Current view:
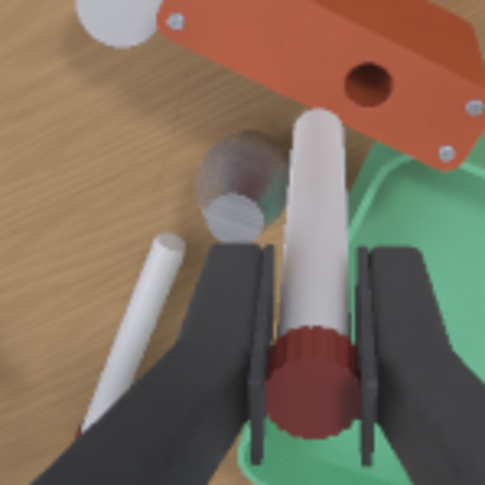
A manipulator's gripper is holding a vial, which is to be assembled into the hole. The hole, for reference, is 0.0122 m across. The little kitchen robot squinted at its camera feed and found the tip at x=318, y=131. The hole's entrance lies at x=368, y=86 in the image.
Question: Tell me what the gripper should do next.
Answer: Swing the vial's rear end 2 degrees left and 3 degrees to the far side, pivoting on its tip. Shift the vial 11.2 mm right and 0.6 mm to the far side. Then slide it straight in.
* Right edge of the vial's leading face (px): x=340, y=132
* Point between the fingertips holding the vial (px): x=315, y=282
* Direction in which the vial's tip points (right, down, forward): [-0.03, -0.39, 0.92]
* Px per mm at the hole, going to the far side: 3.7
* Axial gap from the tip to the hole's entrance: 31.6 mm
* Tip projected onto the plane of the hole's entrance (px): x=325, y=81
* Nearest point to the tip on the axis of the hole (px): x=367, y=137
